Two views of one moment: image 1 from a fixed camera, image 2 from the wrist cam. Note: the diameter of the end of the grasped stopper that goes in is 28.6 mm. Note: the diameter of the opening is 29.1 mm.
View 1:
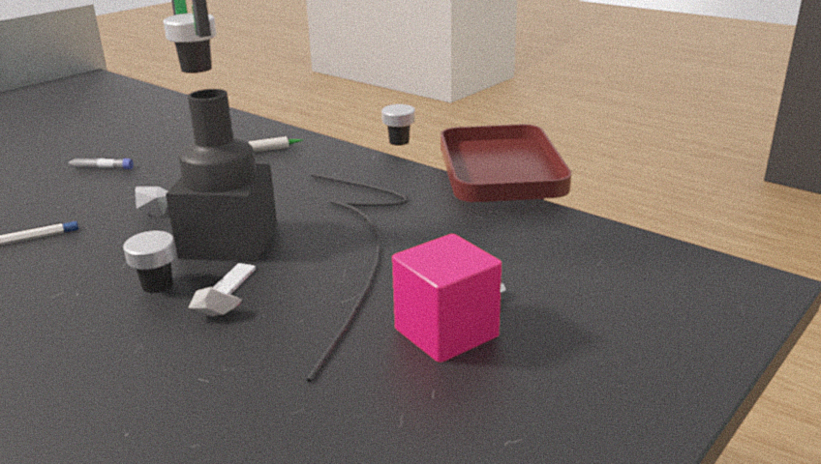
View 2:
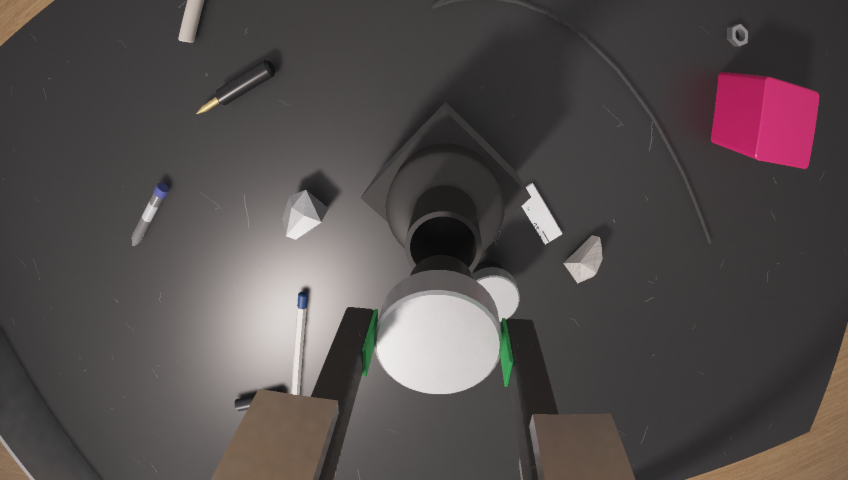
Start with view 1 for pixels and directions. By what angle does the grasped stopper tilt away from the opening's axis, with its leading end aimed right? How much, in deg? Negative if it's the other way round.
0
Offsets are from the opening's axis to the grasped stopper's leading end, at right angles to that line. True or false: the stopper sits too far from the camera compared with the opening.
False
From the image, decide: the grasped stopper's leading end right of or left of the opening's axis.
left
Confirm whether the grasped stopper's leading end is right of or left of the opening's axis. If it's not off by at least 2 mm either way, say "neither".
left
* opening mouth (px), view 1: [207, 94]
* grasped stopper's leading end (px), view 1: [196, 69]
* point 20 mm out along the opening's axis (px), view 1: [204, 71]
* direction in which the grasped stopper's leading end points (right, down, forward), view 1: [0.02, 0.89, 0.46]
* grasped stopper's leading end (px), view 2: [441, 284]
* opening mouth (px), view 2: [443, 248]
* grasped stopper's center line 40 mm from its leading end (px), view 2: [438, 343]
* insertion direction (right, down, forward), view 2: [0.06, -0.37, 0.93]
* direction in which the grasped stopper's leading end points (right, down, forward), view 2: [0.06, -0.37, 0.93]
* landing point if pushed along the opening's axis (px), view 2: [442, 260]
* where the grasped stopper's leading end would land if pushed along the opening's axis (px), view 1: [200, 95]
